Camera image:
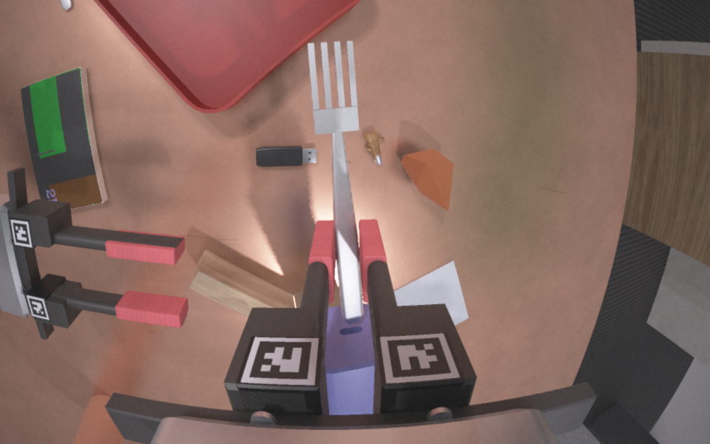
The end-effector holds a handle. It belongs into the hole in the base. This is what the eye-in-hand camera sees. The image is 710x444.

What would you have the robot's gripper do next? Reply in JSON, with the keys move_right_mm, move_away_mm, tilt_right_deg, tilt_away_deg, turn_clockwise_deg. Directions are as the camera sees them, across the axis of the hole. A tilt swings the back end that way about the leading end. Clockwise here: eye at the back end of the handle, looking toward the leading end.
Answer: {"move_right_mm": -1.5, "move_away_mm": 4.1, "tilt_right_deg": 2, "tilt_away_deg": 0, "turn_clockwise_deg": 1}
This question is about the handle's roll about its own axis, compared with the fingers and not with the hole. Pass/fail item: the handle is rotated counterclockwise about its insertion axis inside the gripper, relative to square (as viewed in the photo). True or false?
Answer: True
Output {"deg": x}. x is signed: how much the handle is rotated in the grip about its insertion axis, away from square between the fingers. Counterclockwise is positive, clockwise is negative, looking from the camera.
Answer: {"deg": 13}
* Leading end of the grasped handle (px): [353, 321]
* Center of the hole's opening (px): [351, 330]
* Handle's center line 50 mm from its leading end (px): [345, 232]
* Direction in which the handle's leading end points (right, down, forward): [0.07, 0.93, 0.36]
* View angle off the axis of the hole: 52 degrees
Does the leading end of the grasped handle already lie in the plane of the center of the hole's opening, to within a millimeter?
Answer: No
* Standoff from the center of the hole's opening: 9 mm
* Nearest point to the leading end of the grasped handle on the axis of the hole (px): [350, 316]
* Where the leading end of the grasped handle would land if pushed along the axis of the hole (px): [354, 335]
